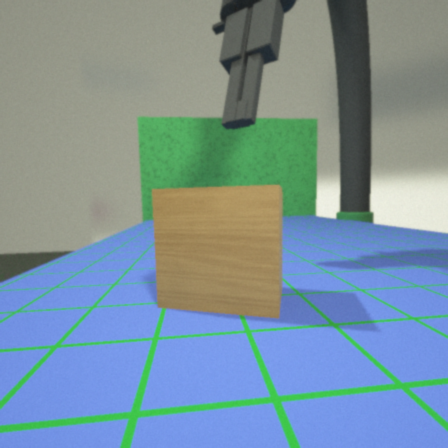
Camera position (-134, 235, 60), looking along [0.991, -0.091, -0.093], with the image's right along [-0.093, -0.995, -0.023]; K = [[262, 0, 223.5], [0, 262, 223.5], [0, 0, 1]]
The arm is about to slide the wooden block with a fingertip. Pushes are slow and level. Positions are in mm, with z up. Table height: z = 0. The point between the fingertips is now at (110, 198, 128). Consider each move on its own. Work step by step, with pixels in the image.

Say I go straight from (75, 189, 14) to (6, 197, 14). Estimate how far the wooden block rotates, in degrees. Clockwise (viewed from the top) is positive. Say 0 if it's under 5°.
Center of mass: (224, 243)
Path: (256, 255) to (270, 281)
Looking along the push, its line passes 26 mm left of the center of mass.
Pushing on the left turns it clockwise.
Answer: 49

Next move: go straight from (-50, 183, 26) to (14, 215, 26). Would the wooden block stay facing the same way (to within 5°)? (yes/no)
Center of mass: (224, 243)
Path: (352, 295) to (235, 258)
The line of the push goes through the center of mass.
The fingertip meets that side 46° from head-on, so it slides along it, and the force ends up right of the center of mass.
That turns it counterclockwise.
Answer: no
